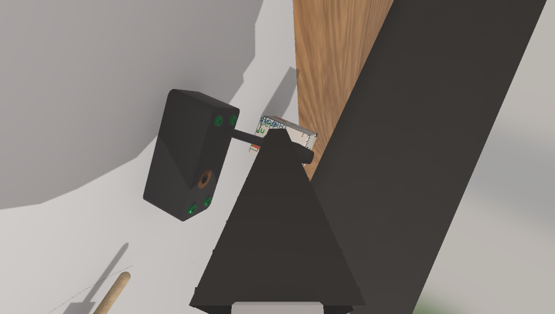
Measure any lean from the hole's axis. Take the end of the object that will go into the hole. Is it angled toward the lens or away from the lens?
Away from the lens
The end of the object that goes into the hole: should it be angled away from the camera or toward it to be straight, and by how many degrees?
Toward the camera, 10°
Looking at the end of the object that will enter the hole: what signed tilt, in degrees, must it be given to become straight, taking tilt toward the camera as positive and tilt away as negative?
10°
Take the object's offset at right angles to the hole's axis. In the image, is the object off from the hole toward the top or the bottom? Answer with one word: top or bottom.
top
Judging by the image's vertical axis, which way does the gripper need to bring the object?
Down
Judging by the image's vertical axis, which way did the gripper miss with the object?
Up
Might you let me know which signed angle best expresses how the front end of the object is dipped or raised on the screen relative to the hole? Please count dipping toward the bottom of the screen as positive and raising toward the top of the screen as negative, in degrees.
+5°
